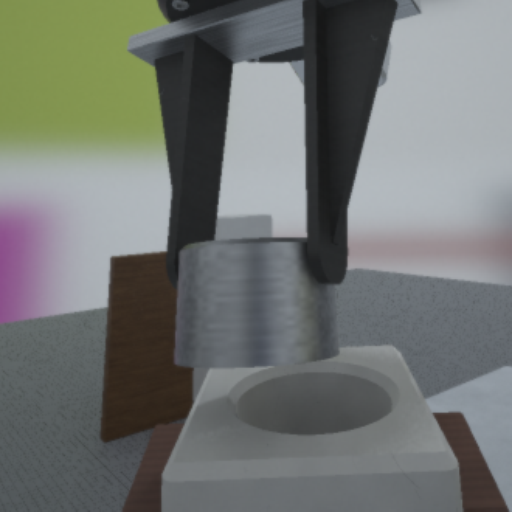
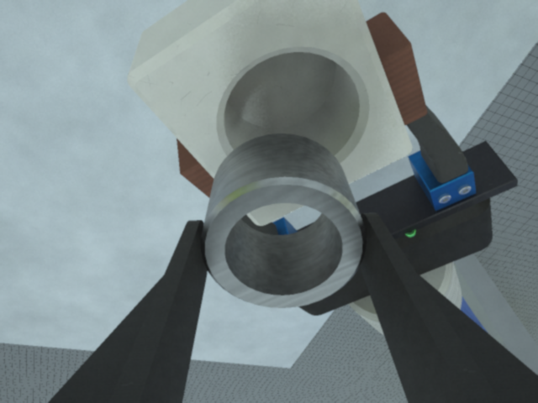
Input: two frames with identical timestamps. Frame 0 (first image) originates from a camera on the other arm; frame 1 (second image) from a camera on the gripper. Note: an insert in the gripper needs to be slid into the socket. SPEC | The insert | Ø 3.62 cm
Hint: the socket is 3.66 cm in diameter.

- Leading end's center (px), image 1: (257, 357)
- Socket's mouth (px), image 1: (313, 392)
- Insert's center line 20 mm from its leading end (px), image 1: (256, 259)
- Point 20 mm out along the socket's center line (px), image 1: (309, 300)
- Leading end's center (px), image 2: (279, 196)
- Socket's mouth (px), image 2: (293, 123)
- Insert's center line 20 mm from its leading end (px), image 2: (283, 243)
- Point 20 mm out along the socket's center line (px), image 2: (308, 170)
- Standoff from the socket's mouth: 11 mm
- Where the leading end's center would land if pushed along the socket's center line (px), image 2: (274, 170)
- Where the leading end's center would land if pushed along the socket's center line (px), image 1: (259, 415)
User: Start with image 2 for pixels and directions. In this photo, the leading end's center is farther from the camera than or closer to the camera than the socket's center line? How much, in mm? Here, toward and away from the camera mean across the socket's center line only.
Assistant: Farther, 14 mm
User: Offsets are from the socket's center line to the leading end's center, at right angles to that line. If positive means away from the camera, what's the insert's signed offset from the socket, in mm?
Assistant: +14 mm
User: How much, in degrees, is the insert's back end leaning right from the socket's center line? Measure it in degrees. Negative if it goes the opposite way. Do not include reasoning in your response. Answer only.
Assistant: -3.6
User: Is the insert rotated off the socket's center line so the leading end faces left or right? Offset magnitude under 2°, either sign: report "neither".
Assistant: Right
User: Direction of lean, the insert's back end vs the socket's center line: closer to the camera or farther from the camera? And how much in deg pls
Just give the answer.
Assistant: Closer, 11.8°
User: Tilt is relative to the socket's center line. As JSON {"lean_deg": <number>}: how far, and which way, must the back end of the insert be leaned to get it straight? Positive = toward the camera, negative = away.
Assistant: {"lean_deg": -11.8}
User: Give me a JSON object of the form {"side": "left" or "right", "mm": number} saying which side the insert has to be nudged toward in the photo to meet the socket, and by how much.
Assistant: {"side": "right", "mm": 9}
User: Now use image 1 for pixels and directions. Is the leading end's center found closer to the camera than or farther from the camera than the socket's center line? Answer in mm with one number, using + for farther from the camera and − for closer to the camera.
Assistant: -10
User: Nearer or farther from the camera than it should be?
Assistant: nearer
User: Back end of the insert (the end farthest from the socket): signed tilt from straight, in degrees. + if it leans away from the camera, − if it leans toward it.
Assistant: 12.3°
